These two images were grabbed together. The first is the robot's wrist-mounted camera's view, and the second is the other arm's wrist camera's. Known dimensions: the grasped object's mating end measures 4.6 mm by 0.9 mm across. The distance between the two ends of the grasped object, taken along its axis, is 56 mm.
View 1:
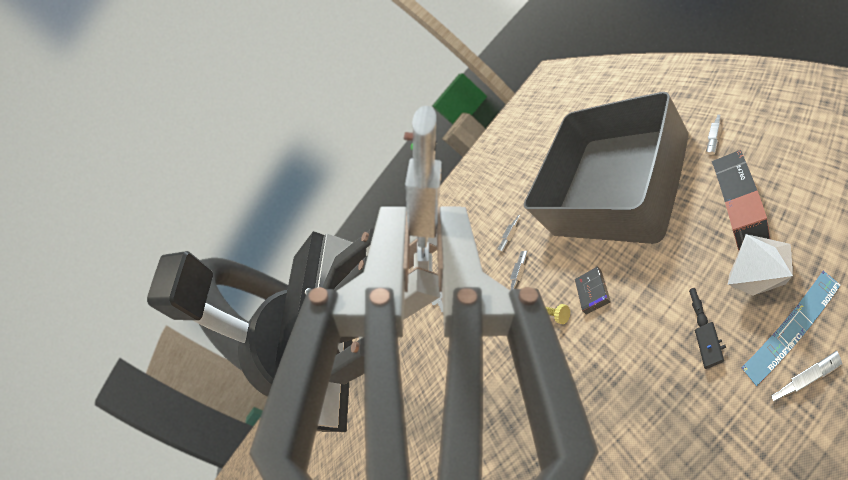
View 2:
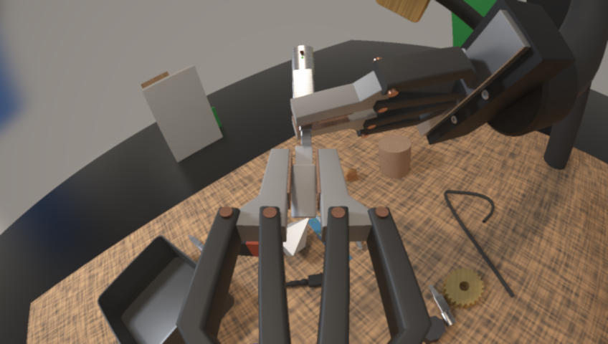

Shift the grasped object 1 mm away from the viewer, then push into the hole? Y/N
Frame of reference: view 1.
No. Tilt the grasped object's rear end 2 deg toward the viewer, pivoting on its tip. Roll it 5 deg anticlockwise, as seen from its rear end. Then make that move, and guide it straight in.

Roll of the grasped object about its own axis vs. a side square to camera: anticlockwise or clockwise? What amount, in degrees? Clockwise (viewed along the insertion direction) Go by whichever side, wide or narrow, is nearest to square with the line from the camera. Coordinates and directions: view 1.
5 deg clockwise
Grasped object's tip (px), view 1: (423, 253)
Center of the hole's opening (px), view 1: (423, 251)
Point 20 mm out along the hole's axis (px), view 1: (422, 217)
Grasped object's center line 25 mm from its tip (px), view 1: (423, 206)
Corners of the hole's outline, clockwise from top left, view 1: (421, 245), (424, 245), (424, 257), (421, 257)
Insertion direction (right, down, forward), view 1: [0.00, 0.54, 0.84]
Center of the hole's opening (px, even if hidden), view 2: (303, 147)
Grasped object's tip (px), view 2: (306, 146)
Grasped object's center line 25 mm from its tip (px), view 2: (304, 97)
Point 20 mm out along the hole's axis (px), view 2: (303, 107)
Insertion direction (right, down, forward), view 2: [0.00, 0.98, -0.21]
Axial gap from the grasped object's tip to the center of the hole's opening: 1 mm
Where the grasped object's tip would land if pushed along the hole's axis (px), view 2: (306, 147)
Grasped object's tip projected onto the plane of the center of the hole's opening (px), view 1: (423, 254)

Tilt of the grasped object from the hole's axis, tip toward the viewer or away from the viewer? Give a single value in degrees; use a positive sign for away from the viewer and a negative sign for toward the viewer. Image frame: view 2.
0
